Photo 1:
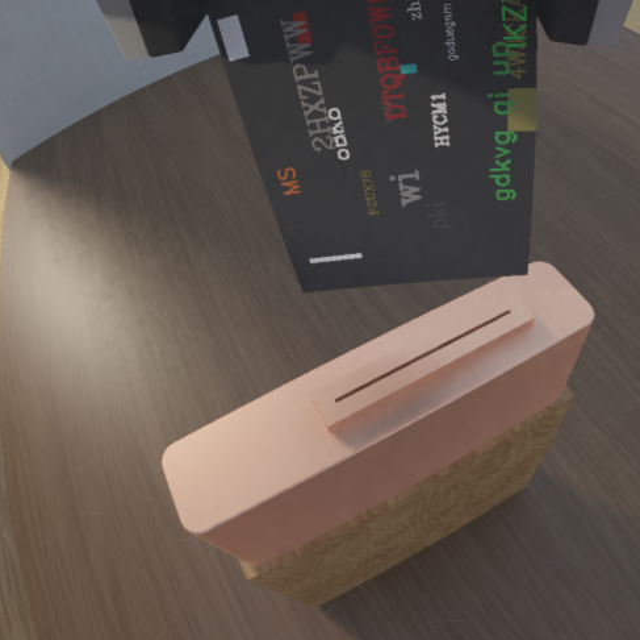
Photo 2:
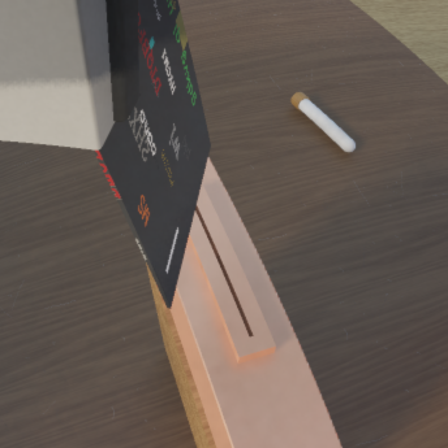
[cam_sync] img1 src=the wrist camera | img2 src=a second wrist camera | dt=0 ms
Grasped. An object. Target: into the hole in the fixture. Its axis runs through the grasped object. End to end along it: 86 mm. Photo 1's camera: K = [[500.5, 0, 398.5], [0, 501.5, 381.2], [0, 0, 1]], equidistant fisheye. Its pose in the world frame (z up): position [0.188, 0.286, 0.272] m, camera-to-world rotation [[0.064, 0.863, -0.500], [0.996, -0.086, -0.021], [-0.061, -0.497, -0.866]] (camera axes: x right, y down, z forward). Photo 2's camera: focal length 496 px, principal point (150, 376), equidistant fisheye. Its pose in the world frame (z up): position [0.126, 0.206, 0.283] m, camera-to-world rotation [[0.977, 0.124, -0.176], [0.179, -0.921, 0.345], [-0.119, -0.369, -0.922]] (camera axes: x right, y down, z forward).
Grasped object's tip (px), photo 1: (413, 282)
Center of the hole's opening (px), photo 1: (427, 353)
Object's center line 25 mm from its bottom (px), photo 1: (400, 193)
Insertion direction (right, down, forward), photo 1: [0.06, 0.50, 0.87]
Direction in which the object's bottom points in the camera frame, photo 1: [0.13, 0.58, 0.80]
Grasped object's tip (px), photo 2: (191, 218)
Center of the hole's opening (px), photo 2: (219, 259)
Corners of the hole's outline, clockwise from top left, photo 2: (190, 198), (193, 197), (252, 332), (248, 333)
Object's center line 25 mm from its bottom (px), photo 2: (172, 152)
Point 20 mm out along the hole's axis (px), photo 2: (218, 216)
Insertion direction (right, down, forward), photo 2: [0.12, 0.37, 0.92]
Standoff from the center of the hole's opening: 21.0 mm
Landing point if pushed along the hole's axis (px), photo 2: (195, 263)
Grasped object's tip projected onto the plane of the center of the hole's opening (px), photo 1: (416, 333)

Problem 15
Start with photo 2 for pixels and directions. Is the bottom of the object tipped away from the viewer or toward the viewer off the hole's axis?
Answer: Away

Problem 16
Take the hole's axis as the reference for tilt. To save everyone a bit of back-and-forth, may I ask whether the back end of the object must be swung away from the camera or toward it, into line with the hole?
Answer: Away

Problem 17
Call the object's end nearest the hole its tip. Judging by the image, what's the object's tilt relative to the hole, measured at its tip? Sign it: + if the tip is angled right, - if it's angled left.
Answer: 7°

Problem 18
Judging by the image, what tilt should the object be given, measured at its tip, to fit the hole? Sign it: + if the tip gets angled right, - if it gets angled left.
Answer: -7°

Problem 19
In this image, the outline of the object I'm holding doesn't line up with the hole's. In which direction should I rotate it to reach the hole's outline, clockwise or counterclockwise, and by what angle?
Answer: Counterclockwise, 30°.

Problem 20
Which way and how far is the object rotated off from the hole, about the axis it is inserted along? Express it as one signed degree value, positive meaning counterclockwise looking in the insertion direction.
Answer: -30°

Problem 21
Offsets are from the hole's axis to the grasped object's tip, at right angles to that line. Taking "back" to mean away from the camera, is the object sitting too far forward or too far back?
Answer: too far forward

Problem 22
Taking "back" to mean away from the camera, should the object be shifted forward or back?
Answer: back
